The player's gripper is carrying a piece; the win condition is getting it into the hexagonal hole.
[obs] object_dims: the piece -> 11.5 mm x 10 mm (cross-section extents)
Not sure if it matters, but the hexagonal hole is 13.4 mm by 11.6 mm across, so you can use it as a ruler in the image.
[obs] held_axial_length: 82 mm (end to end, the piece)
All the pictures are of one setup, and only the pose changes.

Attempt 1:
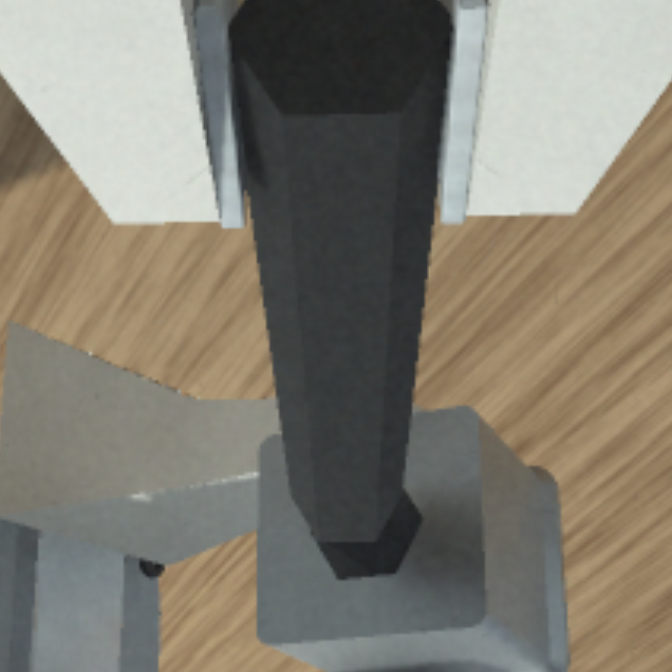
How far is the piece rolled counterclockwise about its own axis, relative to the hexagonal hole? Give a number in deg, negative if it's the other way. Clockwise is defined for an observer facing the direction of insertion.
0
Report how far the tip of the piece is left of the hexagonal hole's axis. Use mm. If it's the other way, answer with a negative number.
-1.8
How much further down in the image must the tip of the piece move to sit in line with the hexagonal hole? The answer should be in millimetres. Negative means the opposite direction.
0.3
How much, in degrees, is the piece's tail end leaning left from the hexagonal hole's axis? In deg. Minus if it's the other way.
-22
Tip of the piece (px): (346, 495)
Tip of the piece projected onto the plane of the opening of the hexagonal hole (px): (380, 520)

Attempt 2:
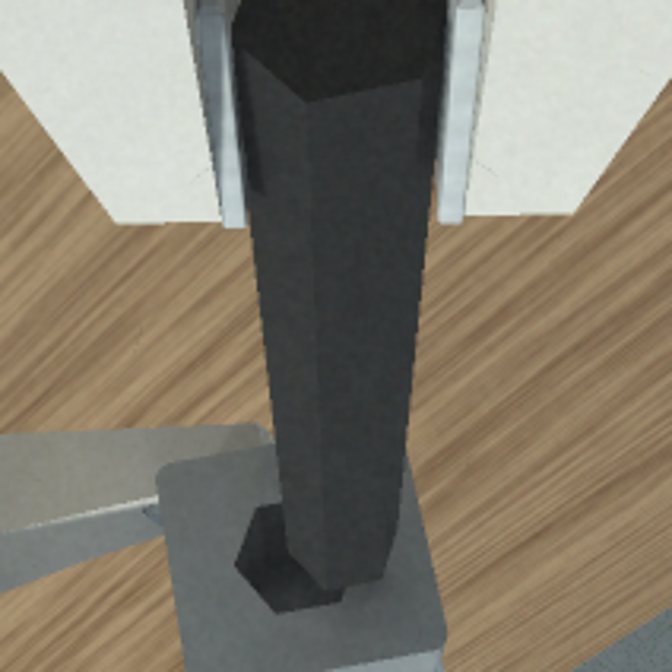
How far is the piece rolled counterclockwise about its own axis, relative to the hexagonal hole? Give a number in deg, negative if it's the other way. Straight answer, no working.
2
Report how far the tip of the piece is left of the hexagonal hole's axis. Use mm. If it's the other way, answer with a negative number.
-4.7
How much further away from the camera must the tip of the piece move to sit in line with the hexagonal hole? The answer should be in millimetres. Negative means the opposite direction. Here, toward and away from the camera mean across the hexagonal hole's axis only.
-1.1
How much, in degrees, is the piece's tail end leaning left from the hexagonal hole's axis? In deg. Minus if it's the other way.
0
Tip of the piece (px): (342, 539)
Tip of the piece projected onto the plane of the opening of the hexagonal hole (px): (342, 540)

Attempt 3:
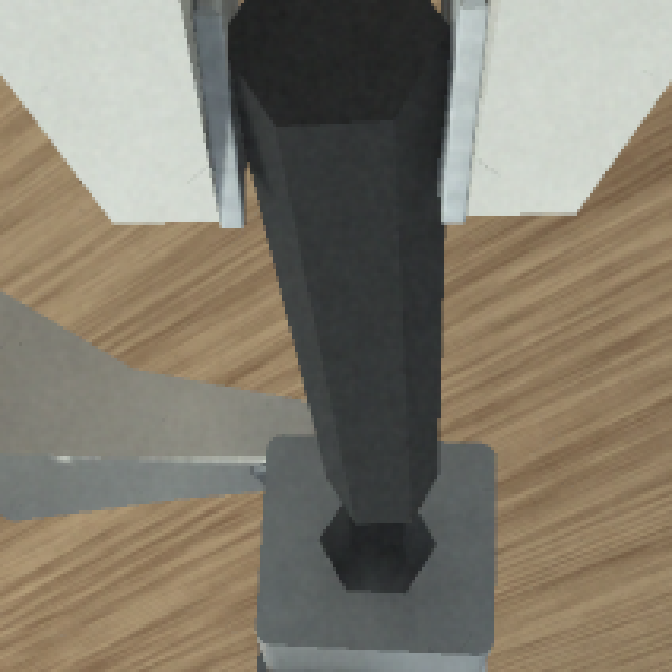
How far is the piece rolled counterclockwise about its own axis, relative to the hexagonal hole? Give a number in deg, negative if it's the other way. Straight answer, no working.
3
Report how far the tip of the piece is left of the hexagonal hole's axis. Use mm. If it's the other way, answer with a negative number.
0.0
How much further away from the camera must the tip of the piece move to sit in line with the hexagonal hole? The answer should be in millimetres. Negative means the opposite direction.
-2.9
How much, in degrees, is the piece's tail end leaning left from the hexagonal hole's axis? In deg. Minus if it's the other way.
3
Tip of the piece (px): (382, 476)
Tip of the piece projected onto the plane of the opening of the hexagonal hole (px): (379, 517)

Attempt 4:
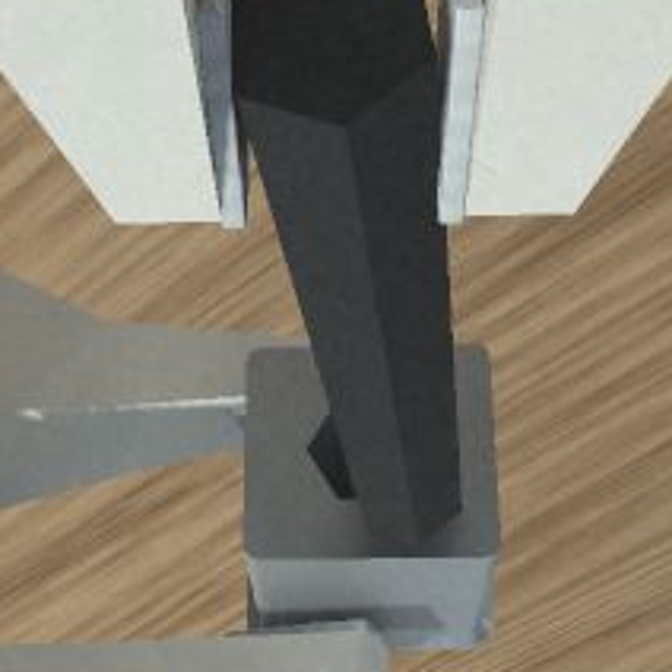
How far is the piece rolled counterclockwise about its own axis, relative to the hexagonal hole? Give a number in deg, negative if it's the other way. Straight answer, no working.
-22
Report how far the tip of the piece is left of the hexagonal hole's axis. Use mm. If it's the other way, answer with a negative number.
-4.3
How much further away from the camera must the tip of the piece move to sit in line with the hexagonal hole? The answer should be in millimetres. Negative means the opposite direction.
5.5
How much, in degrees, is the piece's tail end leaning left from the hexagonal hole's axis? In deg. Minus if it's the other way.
4
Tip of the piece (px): (409, 493)
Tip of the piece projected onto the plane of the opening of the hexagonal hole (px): (408, 498)

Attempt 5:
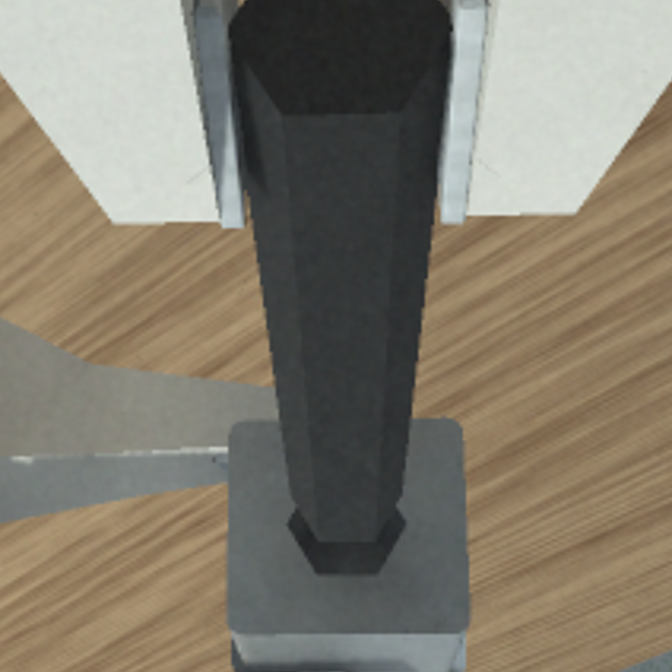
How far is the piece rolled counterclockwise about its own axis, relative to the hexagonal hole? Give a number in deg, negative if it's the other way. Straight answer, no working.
0
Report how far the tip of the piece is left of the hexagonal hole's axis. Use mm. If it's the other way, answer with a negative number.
0.0
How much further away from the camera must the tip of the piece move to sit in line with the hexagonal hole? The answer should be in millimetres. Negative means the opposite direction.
0.0
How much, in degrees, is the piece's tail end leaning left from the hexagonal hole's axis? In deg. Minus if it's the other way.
0
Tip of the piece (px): (346, 495)
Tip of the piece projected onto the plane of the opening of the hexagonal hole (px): (346, 523)
